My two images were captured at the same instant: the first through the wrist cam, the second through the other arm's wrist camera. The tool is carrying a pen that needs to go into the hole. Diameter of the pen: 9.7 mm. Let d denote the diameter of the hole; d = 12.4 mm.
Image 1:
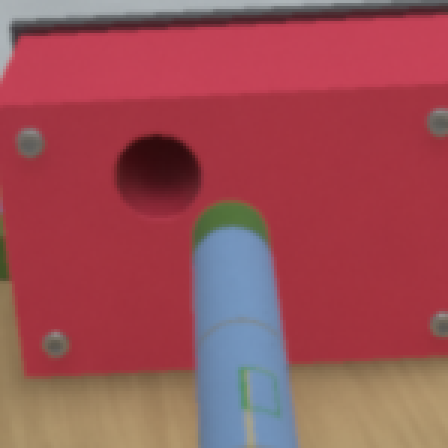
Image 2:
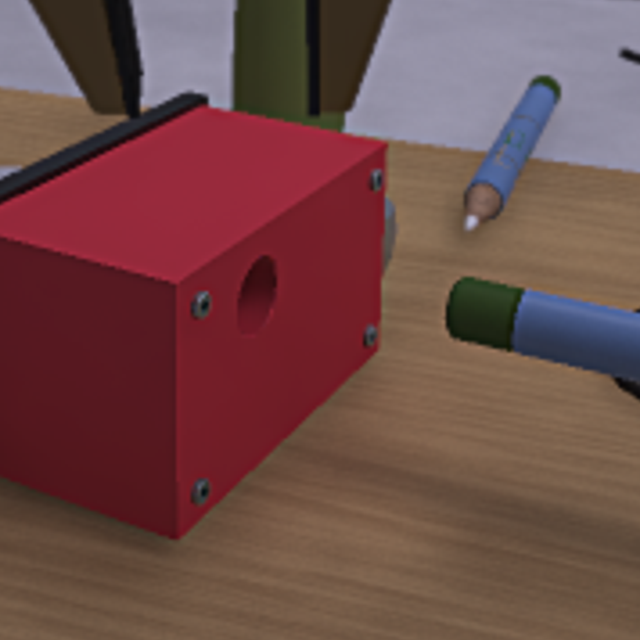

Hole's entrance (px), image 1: (158, 177)
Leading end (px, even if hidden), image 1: (230, 234)
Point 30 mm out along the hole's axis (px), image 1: (145, 251)
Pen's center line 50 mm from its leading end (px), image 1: (244, 396)
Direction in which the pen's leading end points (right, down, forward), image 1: [-0.08, -0.48, 0.87]
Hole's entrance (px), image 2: (258, 296)
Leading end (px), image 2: (453, 306)
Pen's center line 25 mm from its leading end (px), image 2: (614, 342)
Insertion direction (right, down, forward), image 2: [-0.88, -0.15, 0.45]
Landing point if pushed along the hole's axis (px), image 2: (292, 265)
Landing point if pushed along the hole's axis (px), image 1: (233, 166)
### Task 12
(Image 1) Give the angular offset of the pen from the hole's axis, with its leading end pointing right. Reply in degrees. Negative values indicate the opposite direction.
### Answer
-3
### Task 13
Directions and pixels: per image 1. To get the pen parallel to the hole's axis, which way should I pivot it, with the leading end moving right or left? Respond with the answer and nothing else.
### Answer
Right
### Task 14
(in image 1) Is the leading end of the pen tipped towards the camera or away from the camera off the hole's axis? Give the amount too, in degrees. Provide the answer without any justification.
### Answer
Away, 1°
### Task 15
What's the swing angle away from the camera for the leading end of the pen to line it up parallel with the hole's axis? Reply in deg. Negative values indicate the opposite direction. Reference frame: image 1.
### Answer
-1
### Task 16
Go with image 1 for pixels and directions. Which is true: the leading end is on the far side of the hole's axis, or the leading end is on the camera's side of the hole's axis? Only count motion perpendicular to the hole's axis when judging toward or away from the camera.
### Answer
Camera's side
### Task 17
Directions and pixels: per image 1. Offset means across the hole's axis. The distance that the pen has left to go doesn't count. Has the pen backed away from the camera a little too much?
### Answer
No
